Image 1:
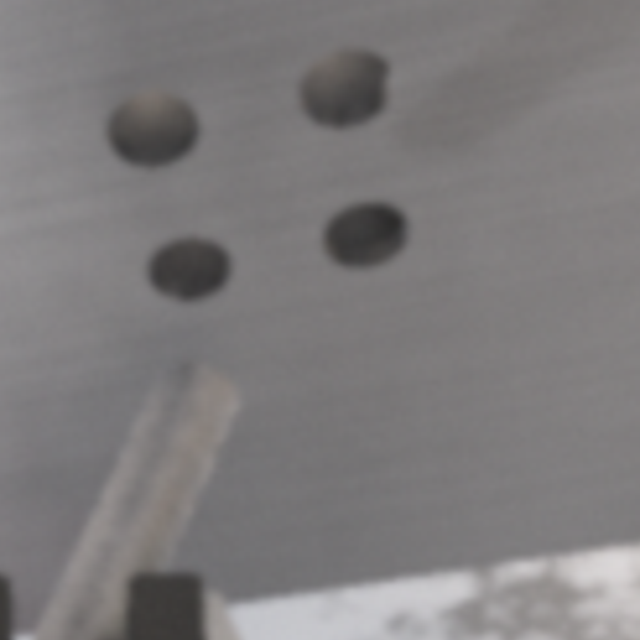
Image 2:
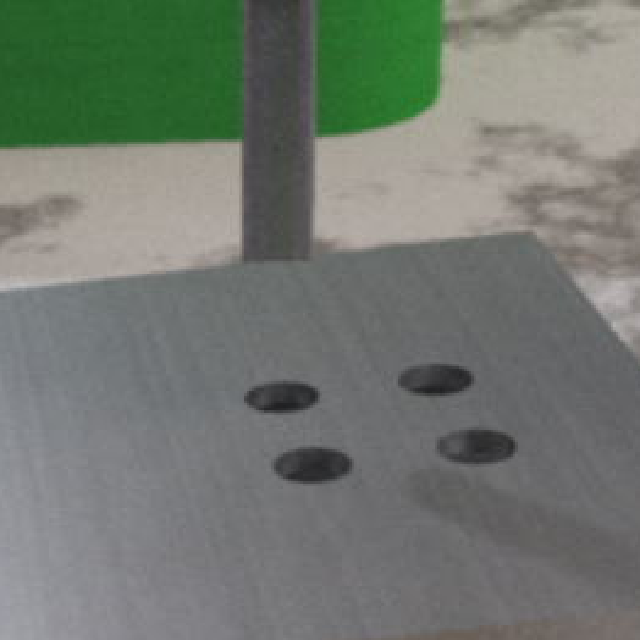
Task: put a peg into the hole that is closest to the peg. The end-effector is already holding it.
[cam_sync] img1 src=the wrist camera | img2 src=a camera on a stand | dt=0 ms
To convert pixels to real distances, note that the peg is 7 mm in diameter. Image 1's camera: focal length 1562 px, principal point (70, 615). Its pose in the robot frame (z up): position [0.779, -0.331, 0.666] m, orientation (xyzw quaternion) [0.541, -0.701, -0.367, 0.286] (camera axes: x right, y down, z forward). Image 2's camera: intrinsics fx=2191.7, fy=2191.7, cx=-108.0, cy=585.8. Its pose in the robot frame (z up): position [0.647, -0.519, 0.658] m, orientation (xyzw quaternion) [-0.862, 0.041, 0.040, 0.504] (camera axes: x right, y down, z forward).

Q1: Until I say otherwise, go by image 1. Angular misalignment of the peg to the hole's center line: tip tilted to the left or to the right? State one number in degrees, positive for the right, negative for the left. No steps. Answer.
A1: 21

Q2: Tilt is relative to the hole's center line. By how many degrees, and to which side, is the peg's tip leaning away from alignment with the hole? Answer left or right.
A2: 21 degrees, right
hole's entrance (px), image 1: (189, 270)
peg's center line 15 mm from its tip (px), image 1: (137, 524)
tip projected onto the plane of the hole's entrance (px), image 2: (281, 397)
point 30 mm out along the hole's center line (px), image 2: (274, 109)
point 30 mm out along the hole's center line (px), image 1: (207, 537)
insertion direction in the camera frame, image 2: [0.11, 0.87, 0.49]
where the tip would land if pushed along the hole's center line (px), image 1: (189, 270)
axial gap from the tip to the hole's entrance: 15 mm
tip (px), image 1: (197, 392)
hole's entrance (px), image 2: (281, 397)
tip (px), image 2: (277, 261)
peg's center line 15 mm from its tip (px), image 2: (278, 105)

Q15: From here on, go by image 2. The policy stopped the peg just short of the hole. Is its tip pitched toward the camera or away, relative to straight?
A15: Its tip is pitched toward the camera.

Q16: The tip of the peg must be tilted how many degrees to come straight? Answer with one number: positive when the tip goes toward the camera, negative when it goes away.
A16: -21°
